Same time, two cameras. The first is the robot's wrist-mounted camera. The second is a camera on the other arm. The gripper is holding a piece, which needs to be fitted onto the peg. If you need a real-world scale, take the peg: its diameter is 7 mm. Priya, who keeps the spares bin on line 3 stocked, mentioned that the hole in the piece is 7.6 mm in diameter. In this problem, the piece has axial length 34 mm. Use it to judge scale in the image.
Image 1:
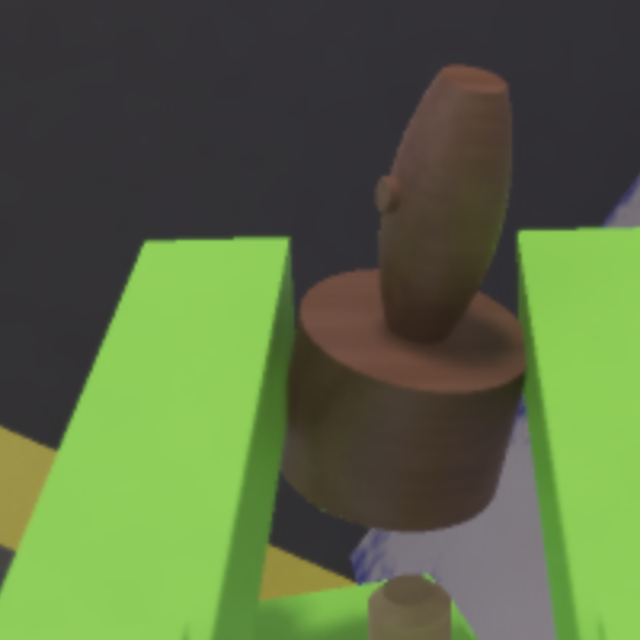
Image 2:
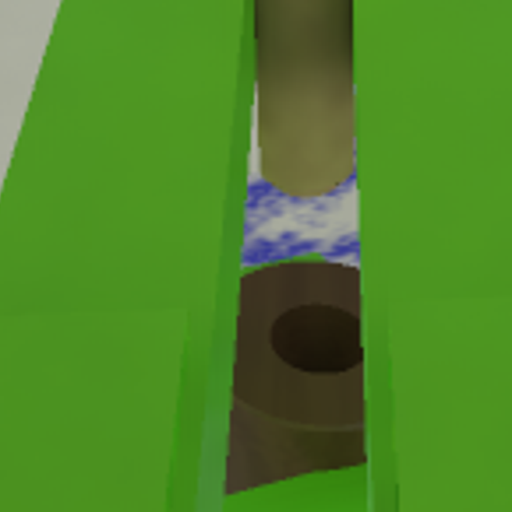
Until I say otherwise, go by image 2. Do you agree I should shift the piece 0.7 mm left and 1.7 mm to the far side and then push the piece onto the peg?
No. Tilt the piece's tail end 7° right and 10° to the near side, pivoting on its leading end. Then make that move, and slide it straight on.
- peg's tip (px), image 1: [409, 589]
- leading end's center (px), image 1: [386, 463]
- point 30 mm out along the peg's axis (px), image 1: [407, 261]
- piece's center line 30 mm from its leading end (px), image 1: [462, 127]
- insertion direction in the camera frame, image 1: [-0.02, 0.94, 0.35]
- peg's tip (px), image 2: [307, 183]
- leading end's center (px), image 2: [320, 338]
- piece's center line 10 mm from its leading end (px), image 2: [306, 437]
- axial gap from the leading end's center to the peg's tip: 12.1 mm
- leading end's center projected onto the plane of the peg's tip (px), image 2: [317, 193]
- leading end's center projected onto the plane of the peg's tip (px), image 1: [388, 589]
